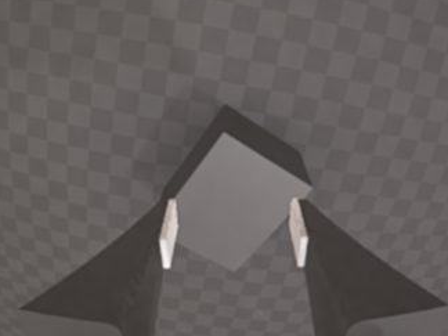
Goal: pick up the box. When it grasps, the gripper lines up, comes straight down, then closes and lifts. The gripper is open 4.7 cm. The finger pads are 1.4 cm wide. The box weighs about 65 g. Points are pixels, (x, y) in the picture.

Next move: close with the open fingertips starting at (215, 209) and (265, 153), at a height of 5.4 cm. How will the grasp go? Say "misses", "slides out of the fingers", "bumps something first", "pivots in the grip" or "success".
misses
